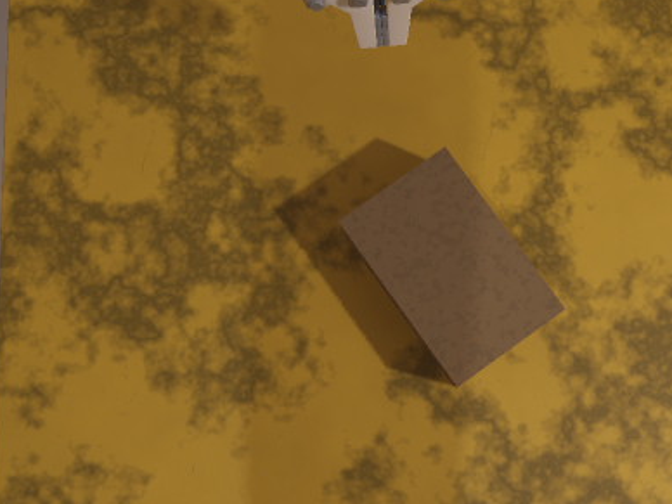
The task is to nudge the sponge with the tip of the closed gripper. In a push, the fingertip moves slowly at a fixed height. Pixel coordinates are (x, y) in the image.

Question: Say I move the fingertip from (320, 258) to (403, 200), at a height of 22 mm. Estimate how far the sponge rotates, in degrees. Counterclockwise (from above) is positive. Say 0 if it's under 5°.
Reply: -31
